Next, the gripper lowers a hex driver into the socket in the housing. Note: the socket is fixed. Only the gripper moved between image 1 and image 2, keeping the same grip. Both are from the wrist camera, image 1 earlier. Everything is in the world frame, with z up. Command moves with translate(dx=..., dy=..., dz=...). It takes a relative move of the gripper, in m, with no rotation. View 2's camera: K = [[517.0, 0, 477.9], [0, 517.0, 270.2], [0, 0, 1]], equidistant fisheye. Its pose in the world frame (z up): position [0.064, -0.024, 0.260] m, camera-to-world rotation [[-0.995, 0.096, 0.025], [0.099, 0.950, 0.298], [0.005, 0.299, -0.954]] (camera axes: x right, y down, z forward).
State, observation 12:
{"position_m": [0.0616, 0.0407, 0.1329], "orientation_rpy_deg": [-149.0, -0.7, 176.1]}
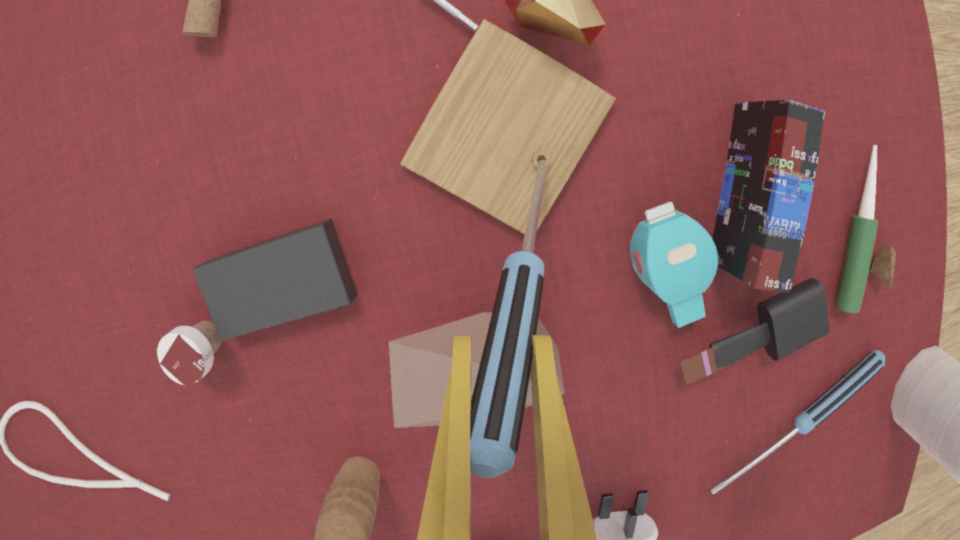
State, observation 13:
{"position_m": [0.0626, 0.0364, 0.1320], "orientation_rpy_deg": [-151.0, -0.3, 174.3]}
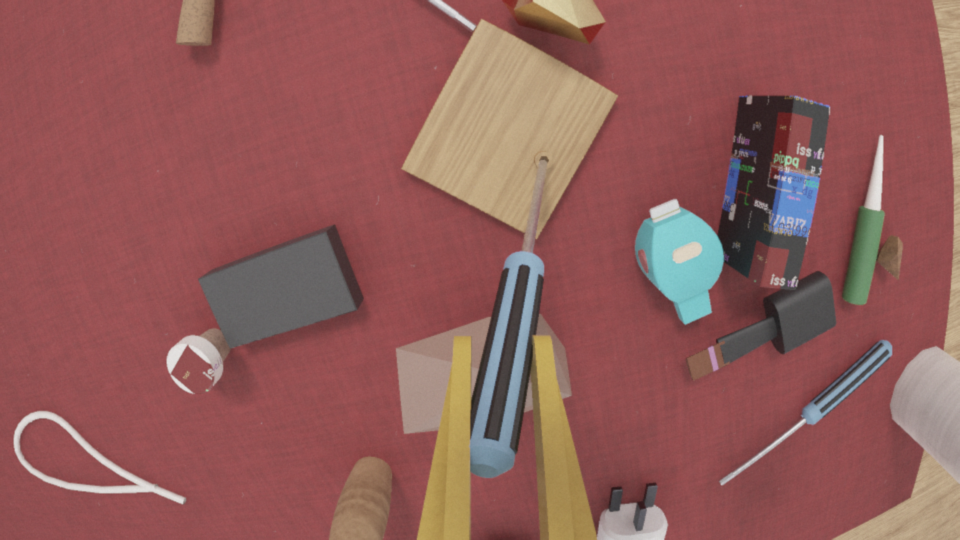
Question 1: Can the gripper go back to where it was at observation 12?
translate(dx=-0.0010, dy=0.0043, dz=0.0009)
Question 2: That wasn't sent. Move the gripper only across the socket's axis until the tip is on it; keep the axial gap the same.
translate(dx=-0.0006, dy=-0.0010, dz=0.0000)
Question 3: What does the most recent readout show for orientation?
[-151.0, -0.3, 174.3]
